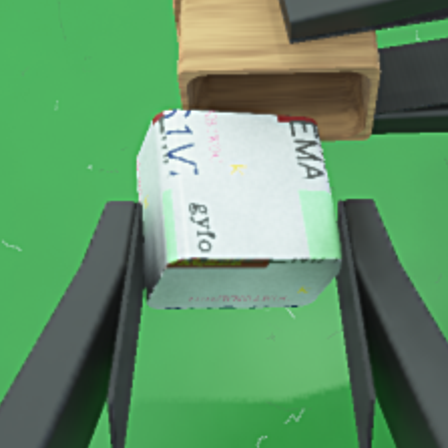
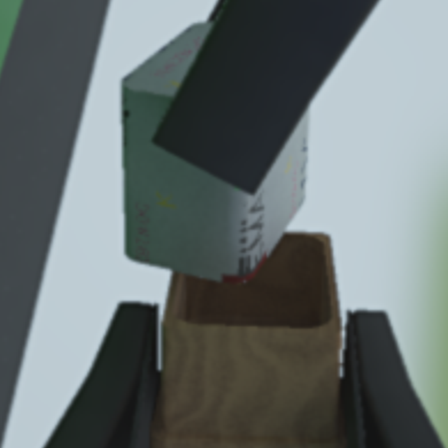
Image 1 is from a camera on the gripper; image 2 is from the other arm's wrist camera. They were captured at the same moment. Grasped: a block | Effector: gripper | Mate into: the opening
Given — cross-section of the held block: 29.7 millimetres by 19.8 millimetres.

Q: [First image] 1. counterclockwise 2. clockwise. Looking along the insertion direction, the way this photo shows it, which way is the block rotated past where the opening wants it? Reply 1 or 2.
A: 2

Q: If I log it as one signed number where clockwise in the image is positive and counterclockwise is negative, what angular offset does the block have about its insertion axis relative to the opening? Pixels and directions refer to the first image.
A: 19°

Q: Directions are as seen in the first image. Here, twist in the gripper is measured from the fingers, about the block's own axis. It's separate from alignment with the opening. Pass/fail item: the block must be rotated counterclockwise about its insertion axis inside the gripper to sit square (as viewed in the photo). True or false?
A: True

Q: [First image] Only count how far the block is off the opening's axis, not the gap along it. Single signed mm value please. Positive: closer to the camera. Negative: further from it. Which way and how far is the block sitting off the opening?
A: -5.7

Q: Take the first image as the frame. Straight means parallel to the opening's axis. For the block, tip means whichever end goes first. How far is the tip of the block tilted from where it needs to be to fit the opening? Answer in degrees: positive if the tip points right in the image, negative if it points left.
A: -7°

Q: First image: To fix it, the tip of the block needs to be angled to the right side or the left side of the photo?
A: It needs to be angled to the right side.

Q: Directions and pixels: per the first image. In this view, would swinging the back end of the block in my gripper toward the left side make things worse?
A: No

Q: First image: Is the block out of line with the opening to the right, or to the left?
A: left

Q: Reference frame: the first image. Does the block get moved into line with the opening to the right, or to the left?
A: right
